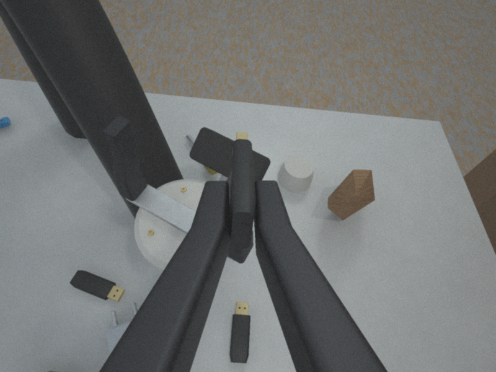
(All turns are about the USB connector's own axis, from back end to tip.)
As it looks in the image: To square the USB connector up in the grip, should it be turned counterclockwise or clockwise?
Counterclockwise
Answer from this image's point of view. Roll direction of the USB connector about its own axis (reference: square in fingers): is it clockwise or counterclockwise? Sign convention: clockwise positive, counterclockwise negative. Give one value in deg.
4.4
